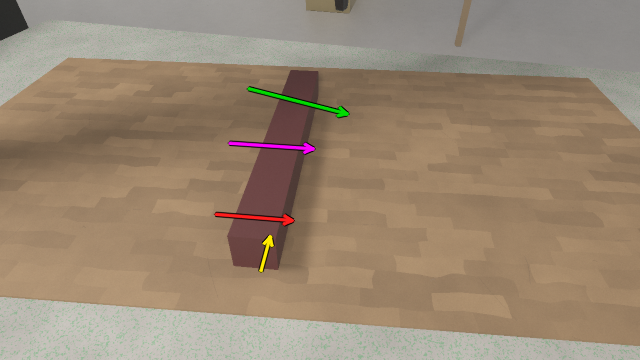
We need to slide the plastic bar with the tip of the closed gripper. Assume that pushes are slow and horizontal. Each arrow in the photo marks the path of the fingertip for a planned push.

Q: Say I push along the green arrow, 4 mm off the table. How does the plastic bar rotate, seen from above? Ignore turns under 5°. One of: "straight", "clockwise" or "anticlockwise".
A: clockwise
